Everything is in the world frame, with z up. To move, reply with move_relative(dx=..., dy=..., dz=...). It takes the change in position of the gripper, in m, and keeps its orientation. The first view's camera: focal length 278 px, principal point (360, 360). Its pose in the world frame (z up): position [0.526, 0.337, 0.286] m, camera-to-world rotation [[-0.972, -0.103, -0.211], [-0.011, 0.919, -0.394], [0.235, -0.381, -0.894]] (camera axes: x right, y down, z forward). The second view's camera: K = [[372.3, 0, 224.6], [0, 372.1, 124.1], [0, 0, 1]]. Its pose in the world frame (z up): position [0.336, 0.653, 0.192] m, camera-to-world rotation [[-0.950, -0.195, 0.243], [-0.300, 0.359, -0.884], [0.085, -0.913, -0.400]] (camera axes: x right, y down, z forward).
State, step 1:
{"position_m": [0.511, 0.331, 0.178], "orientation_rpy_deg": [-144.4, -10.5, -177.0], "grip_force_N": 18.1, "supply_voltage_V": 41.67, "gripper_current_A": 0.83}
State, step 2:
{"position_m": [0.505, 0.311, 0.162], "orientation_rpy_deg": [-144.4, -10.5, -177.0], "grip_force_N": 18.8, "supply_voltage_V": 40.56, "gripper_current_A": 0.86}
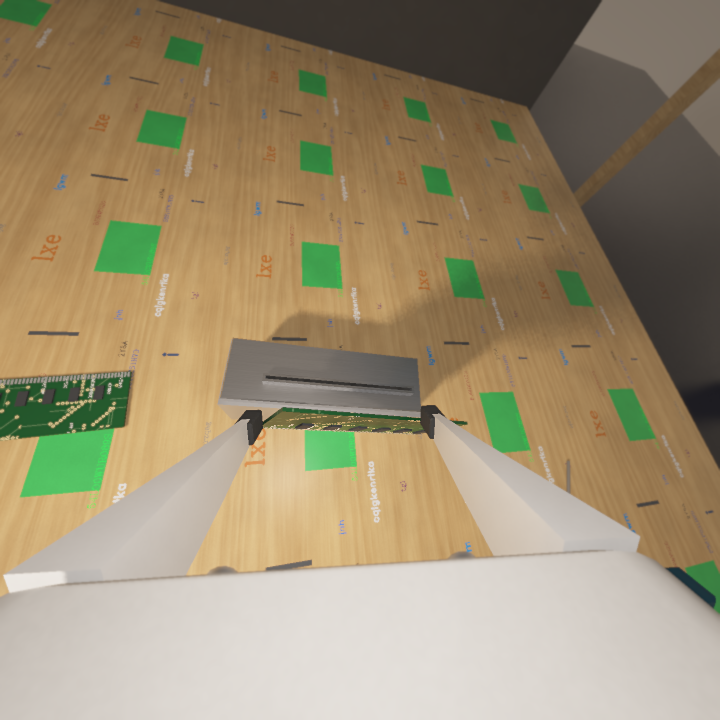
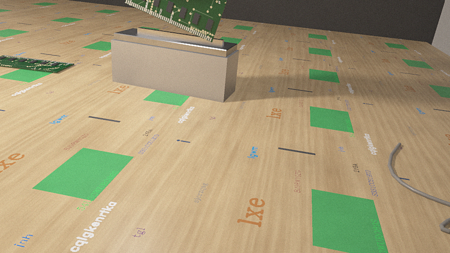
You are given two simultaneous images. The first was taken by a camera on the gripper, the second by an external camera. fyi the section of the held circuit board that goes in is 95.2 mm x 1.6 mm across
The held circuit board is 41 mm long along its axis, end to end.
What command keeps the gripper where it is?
move_relative(dx=0.000, dy=0.000, dz=0.000)

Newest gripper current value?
0.86 A

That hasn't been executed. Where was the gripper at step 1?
[0.511, 0.331, 0.178]

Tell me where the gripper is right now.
[0.505, 0.311, 0.162]
